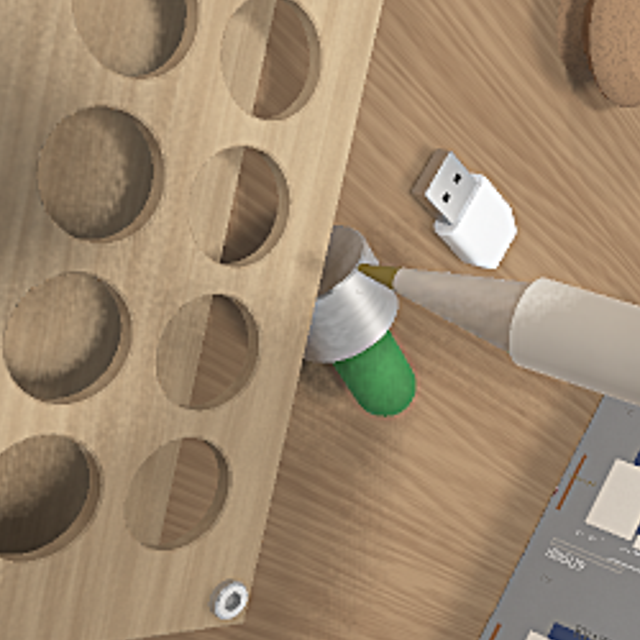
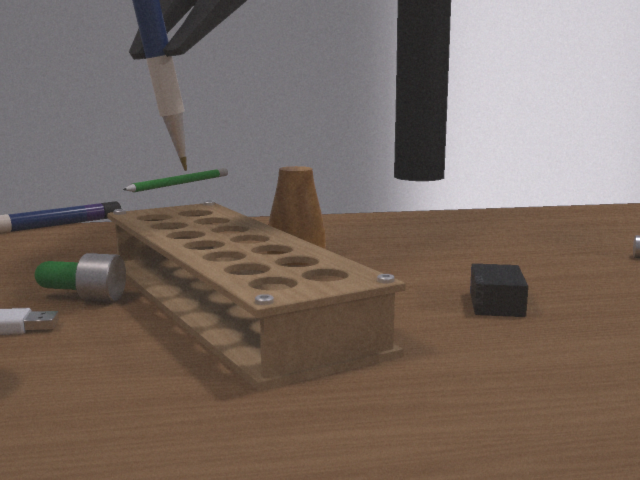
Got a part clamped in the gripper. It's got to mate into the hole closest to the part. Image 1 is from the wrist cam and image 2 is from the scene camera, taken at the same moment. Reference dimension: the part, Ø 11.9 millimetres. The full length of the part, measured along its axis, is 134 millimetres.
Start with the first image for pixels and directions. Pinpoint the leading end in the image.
x=360, y=267
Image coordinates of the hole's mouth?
x=243, y=208
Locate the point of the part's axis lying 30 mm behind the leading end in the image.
x=545, y=326
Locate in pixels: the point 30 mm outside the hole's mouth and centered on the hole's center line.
x=375, y=243
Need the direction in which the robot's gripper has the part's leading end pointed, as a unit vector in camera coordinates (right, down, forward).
[-0.88, -0.29, 0.38]
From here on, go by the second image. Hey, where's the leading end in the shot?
x=185, y=170
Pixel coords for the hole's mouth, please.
x=185, y=234
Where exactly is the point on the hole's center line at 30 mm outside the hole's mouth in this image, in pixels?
x=183, y=173
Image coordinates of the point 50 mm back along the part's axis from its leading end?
x=161, y=67
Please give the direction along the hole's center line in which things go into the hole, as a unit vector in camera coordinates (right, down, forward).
[0.00, 0.97, 0.24]
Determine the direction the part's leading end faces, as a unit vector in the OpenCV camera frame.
[0.18, 0.94, 0.30]
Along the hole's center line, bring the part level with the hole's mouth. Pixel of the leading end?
x=188, y=232
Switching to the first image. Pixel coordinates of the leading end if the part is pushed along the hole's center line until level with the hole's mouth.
x=223, y=228
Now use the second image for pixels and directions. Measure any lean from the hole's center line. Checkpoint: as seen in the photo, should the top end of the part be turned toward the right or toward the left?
right
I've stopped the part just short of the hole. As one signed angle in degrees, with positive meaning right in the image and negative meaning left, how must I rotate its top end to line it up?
11°
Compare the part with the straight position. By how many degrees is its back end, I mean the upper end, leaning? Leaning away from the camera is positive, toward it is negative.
-2°
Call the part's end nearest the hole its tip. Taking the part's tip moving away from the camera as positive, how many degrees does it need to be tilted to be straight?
-2°
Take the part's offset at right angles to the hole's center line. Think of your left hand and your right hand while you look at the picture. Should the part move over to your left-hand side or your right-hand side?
It should move over to the left-hand side.
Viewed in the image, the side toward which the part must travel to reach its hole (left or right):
Left
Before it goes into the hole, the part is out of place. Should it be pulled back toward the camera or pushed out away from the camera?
Pulled back
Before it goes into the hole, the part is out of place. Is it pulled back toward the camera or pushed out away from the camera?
Pushed out
